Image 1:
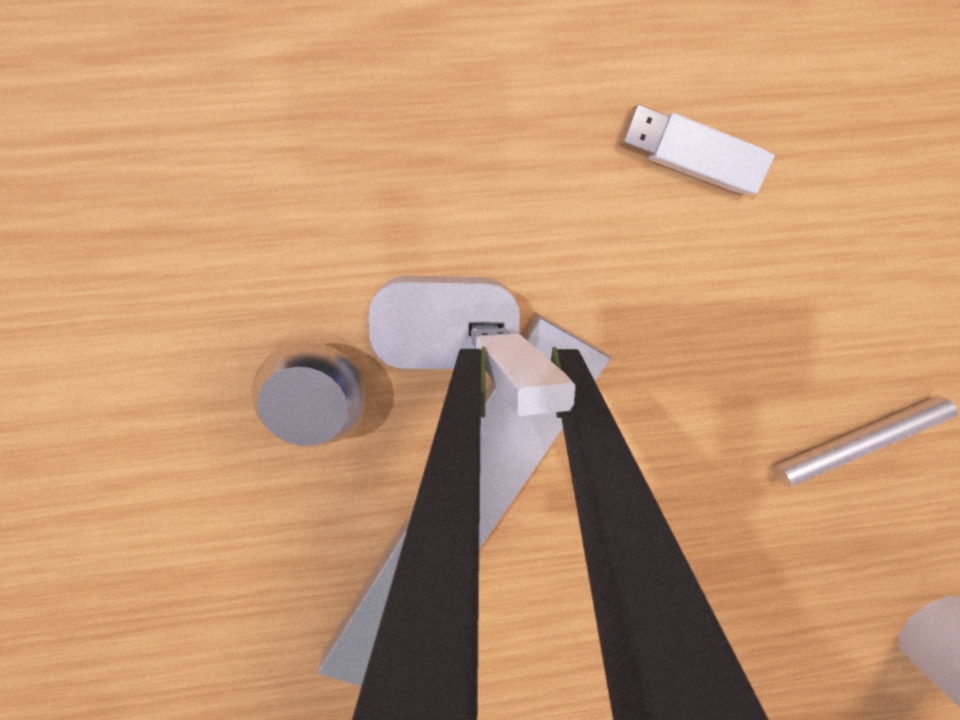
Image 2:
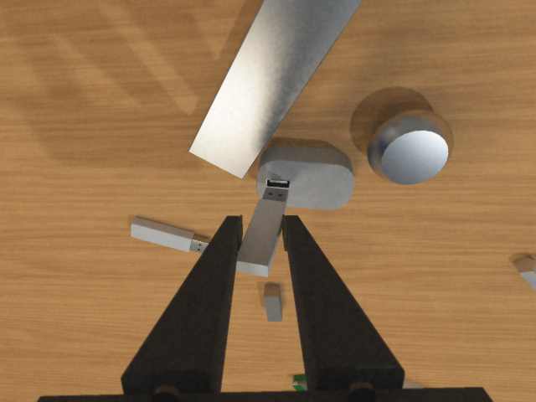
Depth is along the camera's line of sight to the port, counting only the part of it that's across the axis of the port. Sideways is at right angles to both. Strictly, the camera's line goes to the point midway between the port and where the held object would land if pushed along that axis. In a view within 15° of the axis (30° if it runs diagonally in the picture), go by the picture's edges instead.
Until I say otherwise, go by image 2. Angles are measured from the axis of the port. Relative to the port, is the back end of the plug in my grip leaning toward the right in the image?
No
